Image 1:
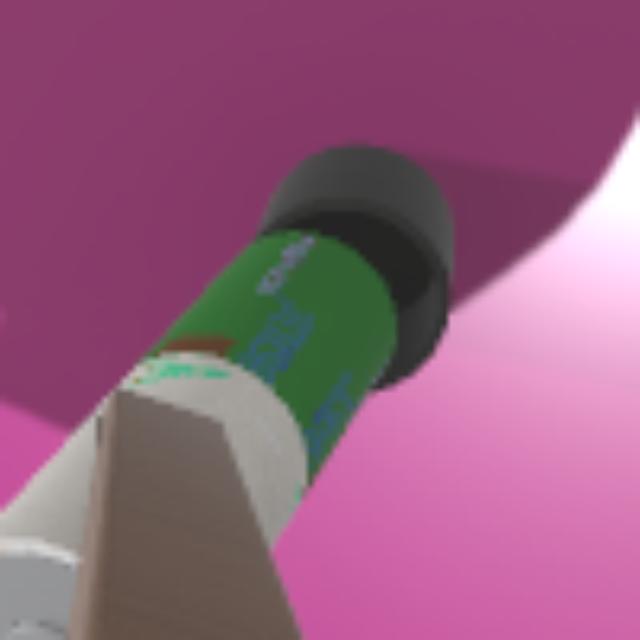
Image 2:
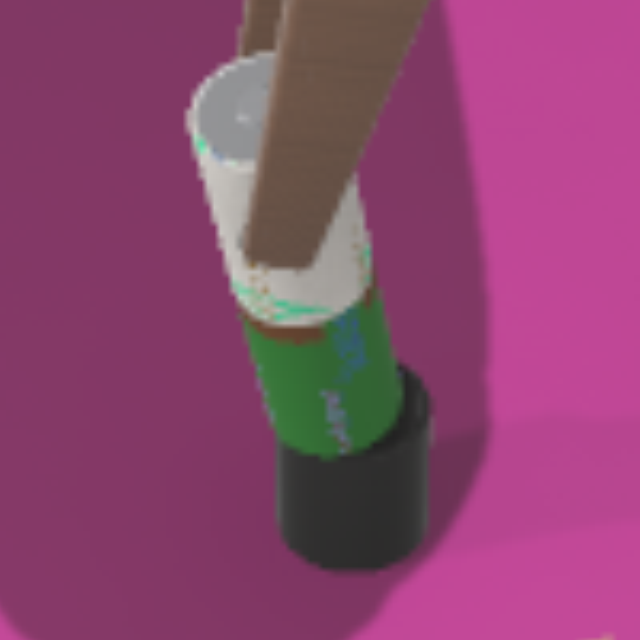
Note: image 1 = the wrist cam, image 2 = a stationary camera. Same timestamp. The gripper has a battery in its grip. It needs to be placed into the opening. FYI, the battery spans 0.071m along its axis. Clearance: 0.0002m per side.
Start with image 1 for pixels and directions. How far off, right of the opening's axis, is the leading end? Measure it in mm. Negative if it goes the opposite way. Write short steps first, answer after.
Leading end at (307, 316), opening at (343, 299)
Gap along the axis ≈ 3.3 mm
Pushed straight in, it lands at (309, 307)
Its miss has a component of 30.5 px left
Scale that way ≈ 8.77 px/mm
Offset = 30.5 / 8.77 = 3.5 mm
So: -3.5
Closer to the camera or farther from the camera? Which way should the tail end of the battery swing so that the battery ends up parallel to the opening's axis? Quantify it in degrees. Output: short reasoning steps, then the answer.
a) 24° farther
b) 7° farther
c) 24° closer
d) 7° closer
Leading end at (307, 316)
20 mm back along its center line: (249, 391)
If it were straight, that would be at (289, 380)
The difference has a component of 23.1 px farther from the camera
At about 8.91 px/mm, that's 23.1 / 8.91 = 2.6 mm
Its tail end leans asin(2.6 / 20) = 7° that way, so its leading end points closer to the camera
So: d
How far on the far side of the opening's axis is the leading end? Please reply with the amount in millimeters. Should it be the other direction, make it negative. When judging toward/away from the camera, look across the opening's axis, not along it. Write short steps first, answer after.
Image 1: leading end at (307, 316), opening at (343, 299)
Image 2: leading end at (334, 400), opening at (353, 403)
Let g be the gap along the axis, d the offset away from image 1's camera, and s the offset to the right in image 1
s ≈ -3.5 mm
In image 1 it looks 2.9 mm out along the axis: 0.33 g + 0.94 d + 0.02 s = 2.9
In image 2 it looks 0.4 mm out along the axis: 0.71 g - 0.68 d + 0.18 s = 0.4
Solving: g = 3.4 mm, d = 2.0 mm
So: +2.0
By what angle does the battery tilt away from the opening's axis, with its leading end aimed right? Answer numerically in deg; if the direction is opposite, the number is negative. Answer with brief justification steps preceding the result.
Leading end at (307, 316)
20 mm back along its center line: (249, 391)
If it were straight, that would be at (289, 380)
The difference has a component of 35.6 px left
At about 9.71 px/mm, that's 35.6 / 9.71 = 3.7 mm
Its tail end leans asin(3.7 / 20) = 11° that way, so its leading end points right
So: +11
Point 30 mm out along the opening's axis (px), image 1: (320, 396)
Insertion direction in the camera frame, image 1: [0.22, -0.26, 0.94]
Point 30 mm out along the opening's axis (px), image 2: (354, 259)
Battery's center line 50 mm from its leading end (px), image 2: (284, 198)
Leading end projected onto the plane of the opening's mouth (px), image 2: (334, 415)
